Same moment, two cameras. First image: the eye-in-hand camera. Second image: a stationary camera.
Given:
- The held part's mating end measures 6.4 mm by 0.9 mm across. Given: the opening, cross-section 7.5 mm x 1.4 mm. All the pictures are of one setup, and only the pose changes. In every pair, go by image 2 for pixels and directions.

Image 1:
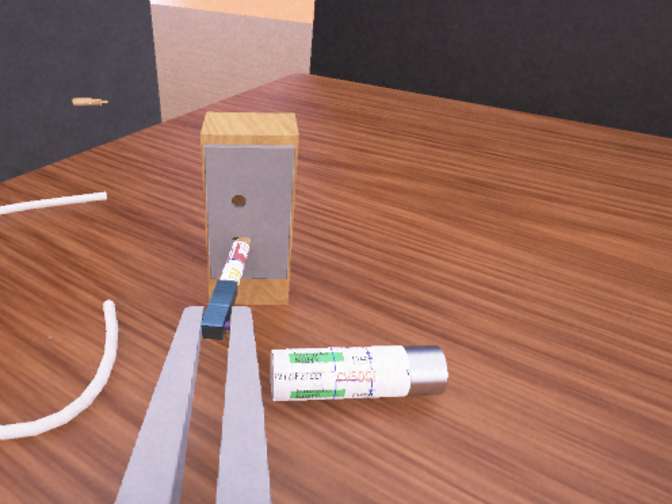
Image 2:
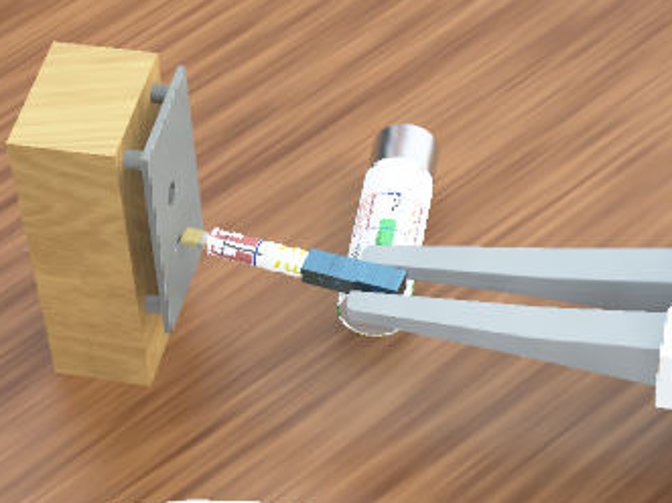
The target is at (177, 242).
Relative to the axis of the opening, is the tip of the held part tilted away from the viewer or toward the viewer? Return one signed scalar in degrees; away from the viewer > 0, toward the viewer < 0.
+6

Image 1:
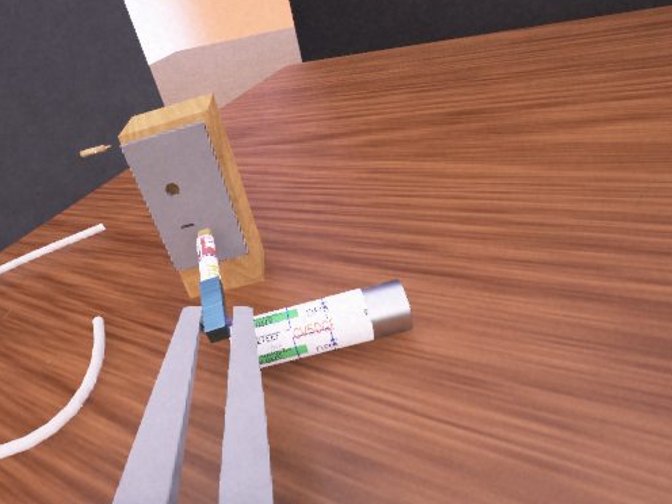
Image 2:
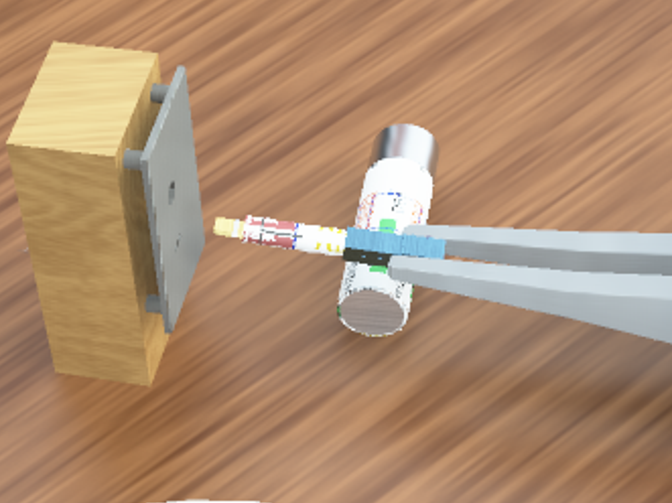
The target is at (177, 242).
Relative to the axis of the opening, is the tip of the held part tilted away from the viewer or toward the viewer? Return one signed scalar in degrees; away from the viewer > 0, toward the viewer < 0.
-11

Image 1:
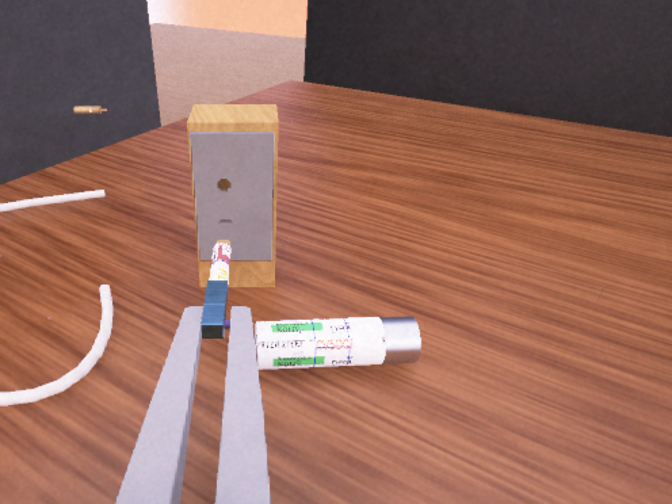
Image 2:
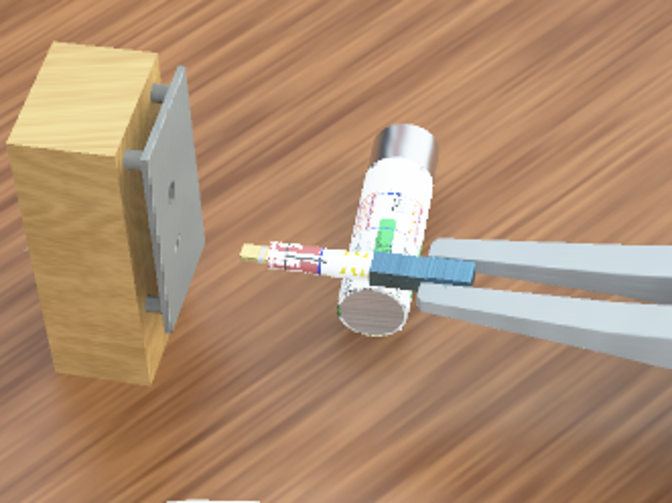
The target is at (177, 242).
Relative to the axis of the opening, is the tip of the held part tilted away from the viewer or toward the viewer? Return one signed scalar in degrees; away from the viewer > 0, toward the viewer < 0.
0

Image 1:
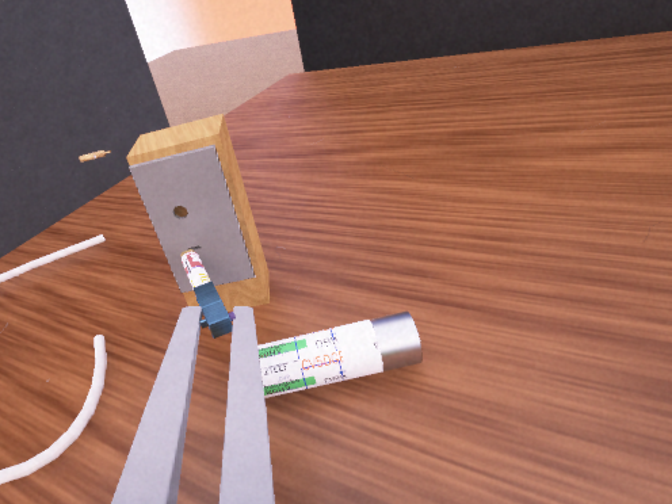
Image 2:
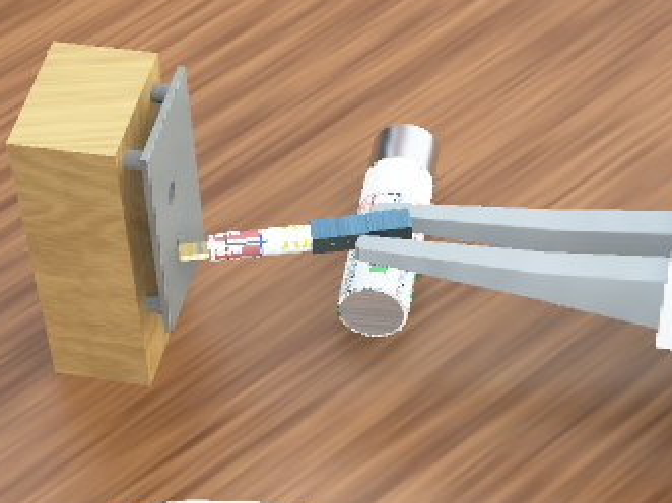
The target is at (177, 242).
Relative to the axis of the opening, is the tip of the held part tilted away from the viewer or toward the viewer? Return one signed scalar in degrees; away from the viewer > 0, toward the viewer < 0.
-13
